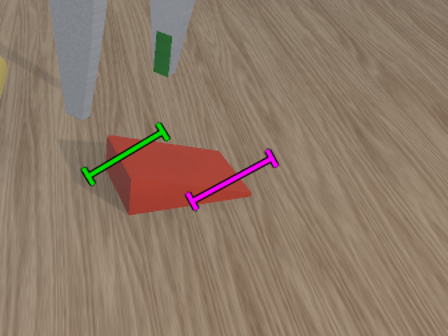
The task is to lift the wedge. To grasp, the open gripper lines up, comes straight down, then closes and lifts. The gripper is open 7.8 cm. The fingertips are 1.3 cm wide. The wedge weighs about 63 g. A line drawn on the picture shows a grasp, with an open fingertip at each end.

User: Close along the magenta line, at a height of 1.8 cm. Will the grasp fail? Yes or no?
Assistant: Yes
